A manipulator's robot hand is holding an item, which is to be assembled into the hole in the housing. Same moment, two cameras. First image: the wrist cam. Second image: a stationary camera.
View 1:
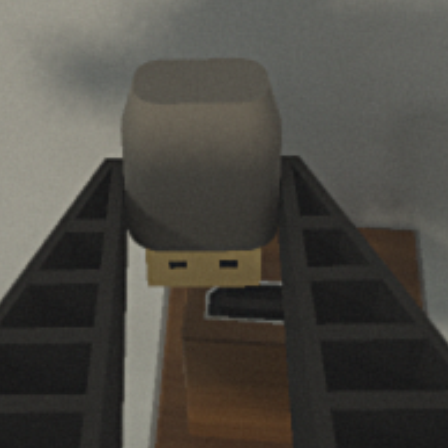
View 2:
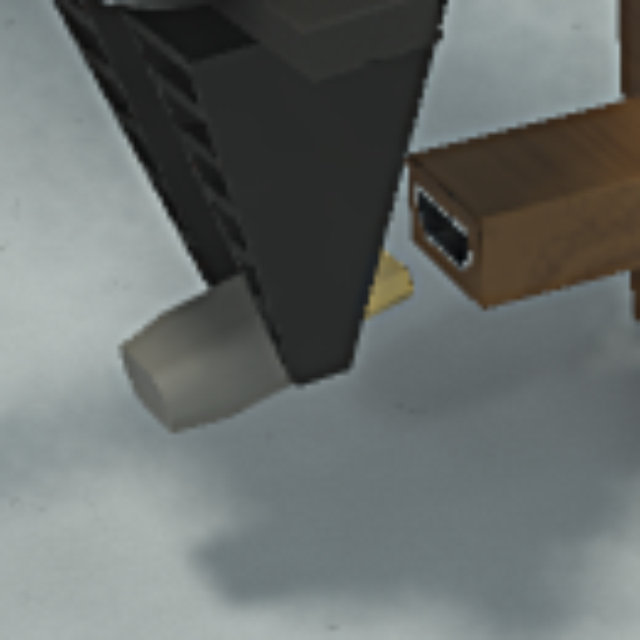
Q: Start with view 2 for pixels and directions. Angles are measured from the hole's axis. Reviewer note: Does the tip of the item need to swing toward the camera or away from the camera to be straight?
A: The tip needs to swing 5.5° away from the camera.
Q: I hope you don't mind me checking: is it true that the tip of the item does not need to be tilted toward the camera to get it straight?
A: Yes
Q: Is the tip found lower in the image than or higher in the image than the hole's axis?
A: Lower
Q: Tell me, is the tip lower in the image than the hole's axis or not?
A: Yes
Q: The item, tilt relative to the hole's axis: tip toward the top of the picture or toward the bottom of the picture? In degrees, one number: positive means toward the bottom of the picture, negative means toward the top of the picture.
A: -11.9
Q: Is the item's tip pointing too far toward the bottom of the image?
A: No
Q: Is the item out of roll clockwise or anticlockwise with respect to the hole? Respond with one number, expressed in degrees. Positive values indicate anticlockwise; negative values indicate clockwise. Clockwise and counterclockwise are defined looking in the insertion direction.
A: +4.8
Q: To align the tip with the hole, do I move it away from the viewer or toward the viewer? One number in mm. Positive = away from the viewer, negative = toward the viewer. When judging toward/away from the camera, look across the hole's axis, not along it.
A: +7.5
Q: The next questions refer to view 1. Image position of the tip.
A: (203, 273)
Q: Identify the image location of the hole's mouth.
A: (262, 301)
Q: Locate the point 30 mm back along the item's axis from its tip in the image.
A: (200, 86)
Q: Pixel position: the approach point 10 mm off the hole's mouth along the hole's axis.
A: (265, 265)
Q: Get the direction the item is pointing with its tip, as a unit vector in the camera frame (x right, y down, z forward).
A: [0.03, 0.84, 0.54]
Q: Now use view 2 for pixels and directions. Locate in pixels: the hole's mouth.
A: (443, 231)
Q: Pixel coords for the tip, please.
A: (391, 266)
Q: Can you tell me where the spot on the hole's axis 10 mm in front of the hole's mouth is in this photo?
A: (363, 252)
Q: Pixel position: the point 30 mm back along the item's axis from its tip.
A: (153, 386)
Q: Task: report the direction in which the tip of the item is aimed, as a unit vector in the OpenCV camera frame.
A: [0.84, -0.36, 0.40]
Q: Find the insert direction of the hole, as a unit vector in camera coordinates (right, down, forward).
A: [0.88, -0.14, 0.46]
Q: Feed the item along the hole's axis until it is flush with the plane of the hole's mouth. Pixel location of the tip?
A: (469, 245)
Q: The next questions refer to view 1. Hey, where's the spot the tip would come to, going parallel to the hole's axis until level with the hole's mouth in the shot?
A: (204, 307)
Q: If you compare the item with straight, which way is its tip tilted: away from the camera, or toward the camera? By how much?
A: Toward the camera, 13.1 degrees
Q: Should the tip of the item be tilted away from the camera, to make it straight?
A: Yes
